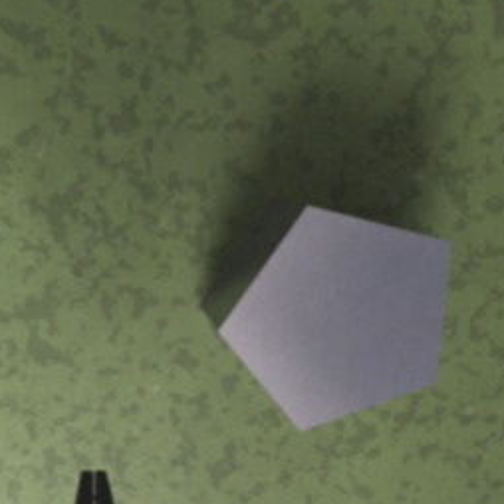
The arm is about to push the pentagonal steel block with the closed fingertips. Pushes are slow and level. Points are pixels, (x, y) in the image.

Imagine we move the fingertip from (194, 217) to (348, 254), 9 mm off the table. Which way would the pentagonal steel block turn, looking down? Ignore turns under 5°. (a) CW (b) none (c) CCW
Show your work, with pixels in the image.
In the image, it goes mostly right.
The center of mass is at (321, 308). Projected to the push's height, it's at (316, 305).
The push's line passes above the center of mass.
Pushing right, above the center of mass, turns it clockwise.
Answer: a
